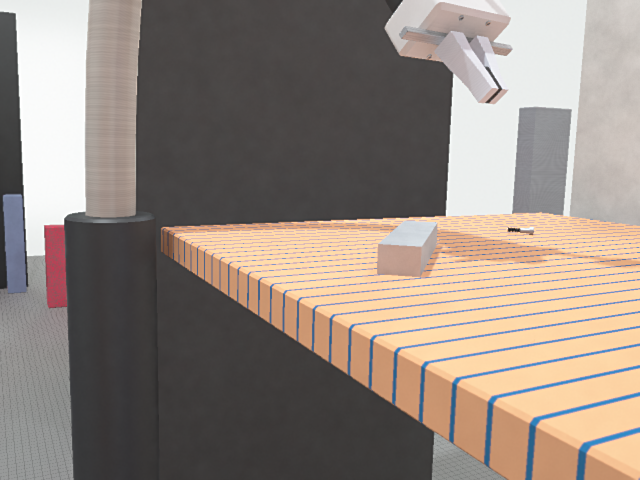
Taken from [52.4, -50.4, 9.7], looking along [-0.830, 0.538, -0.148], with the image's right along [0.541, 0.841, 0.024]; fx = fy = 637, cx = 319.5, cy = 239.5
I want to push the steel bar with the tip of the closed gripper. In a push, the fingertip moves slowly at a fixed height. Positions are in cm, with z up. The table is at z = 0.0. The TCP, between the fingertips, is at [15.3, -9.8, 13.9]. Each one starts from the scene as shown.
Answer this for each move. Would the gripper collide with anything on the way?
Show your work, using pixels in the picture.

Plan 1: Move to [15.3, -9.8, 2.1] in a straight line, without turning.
Path of the gripper's tip: [493, 96] to [484, 239]
Height above the table: 13.9 cm to 2.1 cm
Nothing is in the way.
Answer: No

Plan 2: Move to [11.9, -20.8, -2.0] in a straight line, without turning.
Path of the gripper's tip: [493, 96] to [354, 291]
Height above the table: 13.9 cm to -2.0 cm
After 13.6 cm, a finger hits the steel bar at [399, 236].
Answer: Yes

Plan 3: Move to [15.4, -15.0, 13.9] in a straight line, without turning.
Path of the gripper's tip: [493, 96] to [447, 92]
Height above the table: 13.9 cm to 13.9 cm
Nothing is in the way.
Answer: No

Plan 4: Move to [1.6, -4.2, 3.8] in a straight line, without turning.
Path of the gripper's tip: [493, 96] to [424, 202]
Height above the table: 13.9 cm to 3.8 cm
Nothing is in the way.
Answer: No
